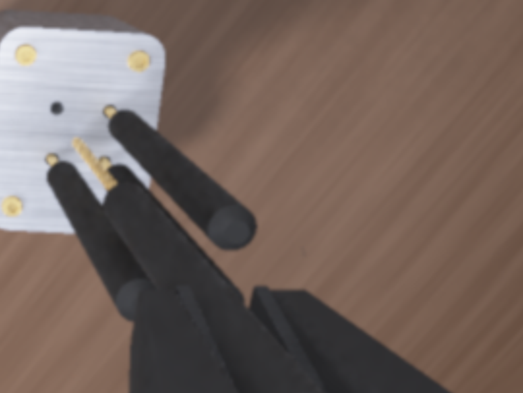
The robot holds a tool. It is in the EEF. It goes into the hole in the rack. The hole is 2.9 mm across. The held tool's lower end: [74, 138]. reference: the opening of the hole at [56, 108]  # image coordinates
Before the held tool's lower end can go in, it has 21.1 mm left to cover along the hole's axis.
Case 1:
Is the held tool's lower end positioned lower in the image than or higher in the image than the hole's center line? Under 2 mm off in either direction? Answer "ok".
ok
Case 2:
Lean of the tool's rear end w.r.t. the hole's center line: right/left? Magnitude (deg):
0°
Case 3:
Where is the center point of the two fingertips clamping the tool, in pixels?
[214, 311]
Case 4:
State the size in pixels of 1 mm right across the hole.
4.8
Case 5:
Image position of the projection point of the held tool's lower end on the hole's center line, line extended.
[76, 133]
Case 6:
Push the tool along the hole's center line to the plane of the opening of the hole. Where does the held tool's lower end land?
[54, 113]
